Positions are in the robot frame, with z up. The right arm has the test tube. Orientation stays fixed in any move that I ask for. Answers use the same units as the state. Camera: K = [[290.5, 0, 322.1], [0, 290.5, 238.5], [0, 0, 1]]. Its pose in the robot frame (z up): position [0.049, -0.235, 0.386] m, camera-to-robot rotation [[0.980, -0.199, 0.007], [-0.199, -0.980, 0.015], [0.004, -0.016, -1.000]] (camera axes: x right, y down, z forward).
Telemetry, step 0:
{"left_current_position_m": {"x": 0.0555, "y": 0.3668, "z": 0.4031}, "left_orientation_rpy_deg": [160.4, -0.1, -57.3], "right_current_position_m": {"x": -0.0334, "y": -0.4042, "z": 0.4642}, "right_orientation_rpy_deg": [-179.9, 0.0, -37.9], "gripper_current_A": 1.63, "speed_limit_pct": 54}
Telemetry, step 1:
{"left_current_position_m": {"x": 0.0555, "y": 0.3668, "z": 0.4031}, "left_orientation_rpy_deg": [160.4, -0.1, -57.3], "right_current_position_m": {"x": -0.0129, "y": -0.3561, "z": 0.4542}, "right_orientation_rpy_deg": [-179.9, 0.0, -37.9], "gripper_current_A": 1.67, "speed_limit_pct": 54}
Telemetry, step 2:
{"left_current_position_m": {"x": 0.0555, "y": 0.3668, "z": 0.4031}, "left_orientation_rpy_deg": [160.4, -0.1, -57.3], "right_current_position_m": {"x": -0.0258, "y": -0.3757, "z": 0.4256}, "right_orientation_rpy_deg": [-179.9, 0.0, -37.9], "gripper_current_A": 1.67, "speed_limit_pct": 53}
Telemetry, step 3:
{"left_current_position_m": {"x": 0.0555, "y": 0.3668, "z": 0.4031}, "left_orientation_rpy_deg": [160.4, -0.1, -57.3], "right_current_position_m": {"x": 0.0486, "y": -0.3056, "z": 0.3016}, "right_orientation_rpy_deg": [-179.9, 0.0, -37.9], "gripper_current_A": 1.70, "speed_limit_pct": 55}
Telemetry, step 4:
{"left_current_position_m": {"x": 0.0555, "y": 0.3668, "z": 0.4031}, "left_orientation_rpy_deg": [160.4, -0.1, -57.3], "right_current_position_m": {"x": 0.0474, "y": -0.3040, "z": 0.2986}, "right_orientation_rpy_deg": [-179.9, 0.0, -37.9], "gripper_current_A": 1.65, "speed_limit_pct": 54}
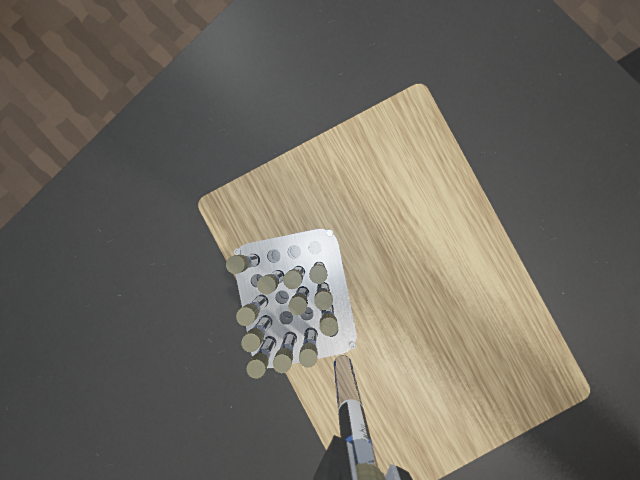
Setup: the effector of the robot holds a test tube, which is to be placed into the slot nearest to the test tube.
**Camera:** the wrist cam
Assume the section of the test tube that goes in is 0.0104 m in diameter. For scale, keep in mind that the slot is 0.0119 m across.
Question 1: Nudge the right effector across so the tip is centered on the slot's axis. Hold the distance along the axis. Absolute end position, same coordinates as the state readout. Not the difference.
{"x": 0.0428, "y": -0.3105, "z": 0.2986}
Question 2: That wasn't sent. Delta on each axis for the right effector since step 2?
{"x": 0.0732, "y": 0.0717, "z": -0.1270}
